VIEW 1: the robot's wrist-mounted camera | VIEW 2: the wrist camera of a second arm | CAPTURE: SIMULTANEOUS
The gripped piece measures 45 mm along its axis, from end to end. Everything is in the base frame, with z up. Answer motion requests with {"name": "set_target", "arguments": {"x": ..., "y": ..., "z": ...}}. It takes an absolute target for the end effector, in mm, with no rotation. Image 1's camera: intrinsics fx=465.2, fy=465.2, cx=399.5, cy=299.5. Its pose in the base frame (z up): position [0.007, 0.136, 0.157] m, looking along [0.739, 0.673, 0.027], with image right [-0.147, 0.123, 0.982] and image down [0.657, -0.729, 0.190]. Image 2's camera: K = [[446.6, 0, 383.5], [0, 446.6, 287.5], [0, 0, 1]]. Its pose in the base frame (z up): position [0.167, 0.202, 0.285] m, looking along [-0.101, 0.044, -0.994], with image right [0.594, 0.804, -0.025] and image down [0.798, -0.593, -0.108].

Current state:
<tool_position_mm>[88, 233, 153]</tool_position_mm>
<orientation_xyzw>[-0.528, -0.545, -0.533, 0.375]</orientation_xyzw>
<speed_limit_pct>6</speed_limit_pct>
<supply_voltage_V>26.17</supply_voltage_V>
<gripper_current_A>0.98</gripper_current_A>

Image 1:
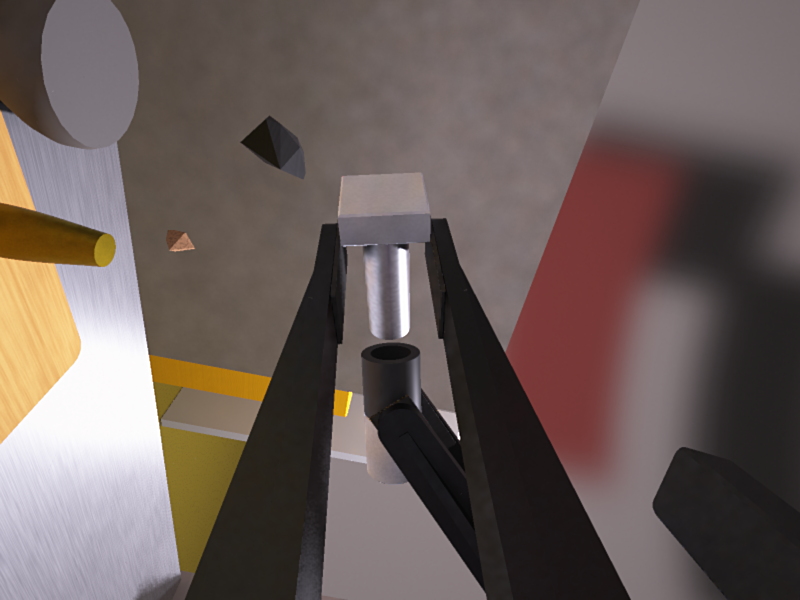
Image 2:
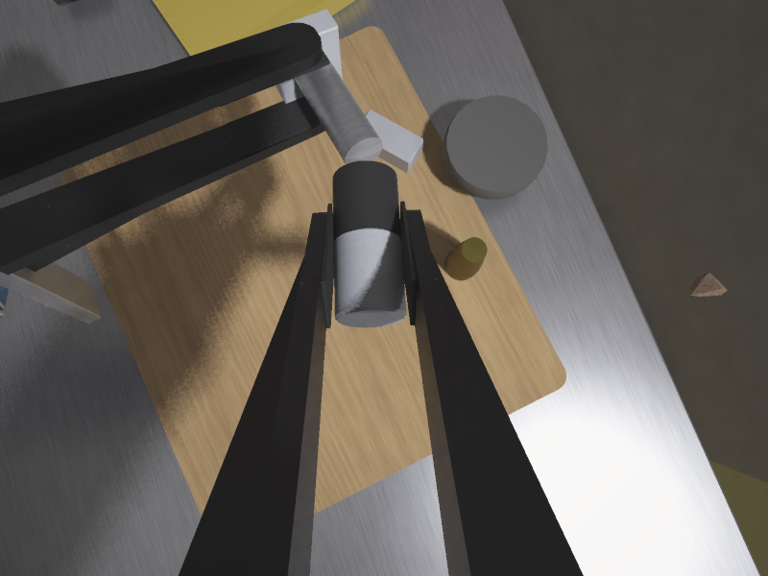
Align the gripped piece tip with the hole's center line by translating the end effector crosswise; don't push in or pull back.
{"name": "set_target", "arguments": {"x": 88, "y": 233, "z": 153}}
